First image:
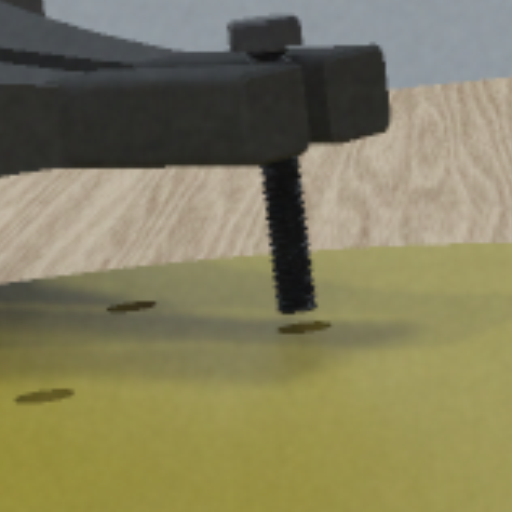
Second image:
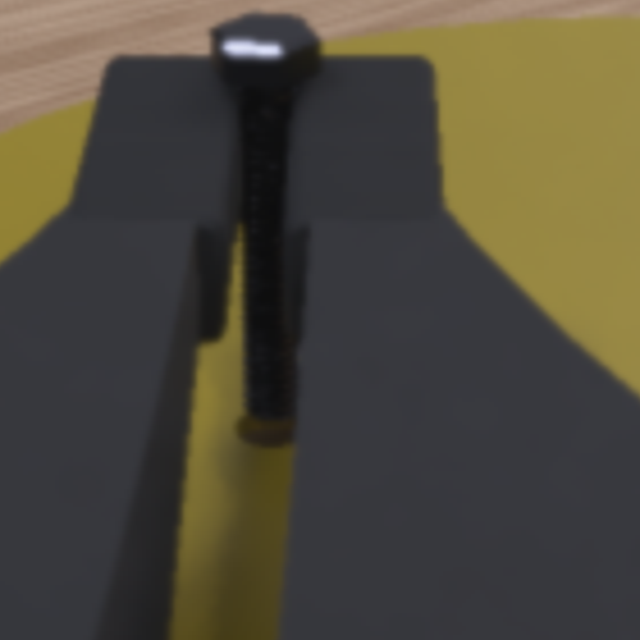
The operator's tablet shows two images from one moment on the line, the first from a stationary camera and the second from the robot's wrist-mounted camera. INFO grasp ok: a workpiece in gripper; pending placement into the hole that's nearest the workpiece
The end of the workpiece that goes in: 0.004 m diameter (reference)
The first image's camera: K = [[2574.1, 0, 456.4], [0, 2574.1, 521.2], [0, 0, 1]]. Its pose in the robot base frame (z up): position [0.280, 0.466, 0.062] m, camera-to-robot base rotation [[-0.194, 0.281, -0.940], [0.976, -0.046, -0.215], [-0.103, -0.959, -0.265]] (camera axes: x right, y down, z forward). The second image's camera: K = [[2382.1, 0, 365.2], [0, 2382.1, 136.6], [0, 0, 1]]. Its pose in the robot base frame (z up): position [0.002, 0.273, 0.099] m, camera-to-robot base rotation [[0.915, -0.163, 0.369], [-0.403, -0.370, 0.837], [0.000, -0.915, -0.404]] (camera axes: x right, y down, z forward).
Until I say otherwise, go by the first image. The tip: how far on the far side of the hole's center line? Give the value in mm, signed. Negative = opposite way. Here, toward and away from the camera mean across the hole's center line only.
0.4
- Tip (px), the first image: [297, 309]
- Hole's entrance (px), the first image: [304, 327]
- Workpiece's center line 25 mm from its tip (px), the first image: [265, 40]
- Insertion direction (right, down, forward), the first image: [0.10, 0.96, 0.26]
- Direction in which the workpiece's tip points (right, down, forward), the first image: [0.10, 0.96, 0.26]
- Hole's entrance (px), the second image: [273, 427]
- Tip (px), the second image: [273, 409]
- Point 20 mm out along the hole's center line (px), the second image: [268, 153]
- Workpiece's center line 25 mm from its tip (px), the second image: [265, 58]
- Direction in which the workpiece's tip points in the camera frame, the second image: [0.00, 0.92, 0.40]
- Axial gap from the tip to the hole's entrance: 1.7 mm
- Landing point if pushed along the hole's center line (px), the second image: [273, 431]
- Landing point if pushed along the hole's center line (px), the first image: [299, 327]
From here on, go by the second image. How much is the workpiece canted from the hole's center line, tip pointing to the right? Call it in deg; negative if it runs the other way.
0
